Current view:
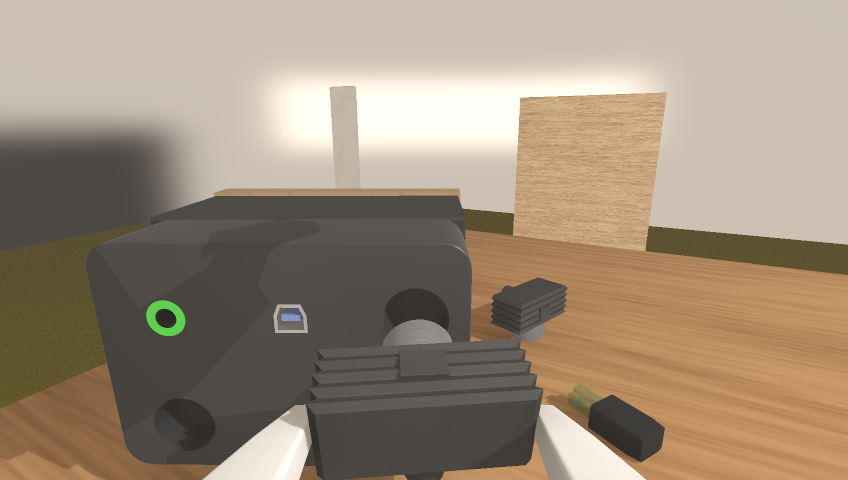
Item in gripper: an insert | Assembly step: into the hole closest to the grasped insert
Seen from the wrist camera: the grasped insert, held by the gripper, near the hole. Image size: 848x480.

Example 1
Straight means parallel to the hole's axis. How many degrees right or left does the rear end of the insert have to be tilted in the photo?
7° left.
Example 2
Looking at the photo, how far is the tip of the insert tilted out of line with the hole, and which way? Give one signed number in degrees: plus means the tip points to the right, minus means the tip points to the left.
-7°
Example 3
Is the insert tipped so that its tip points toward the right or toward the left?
Its tip points toward the left.
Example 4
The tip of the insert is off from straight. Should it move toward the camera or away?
away
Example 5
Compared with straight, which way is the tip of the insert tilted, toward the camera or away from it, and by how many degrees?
Toward the camera, 11°
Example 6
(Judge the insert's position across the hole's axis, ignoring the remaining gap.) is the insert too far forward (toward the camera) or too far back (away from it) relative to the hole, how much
too far back, 4.0 mm
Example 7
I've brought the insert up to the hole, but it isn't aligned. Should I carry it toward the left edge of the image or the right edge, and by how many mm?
The left edge, 1.0 mm
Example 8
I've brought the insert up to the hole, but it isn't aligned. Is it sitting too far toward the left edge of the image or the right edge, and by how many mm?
The right edge, 1.0 mm
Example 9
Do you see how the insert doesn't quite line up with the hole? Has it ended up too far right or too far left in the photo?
It's ended up too far right.
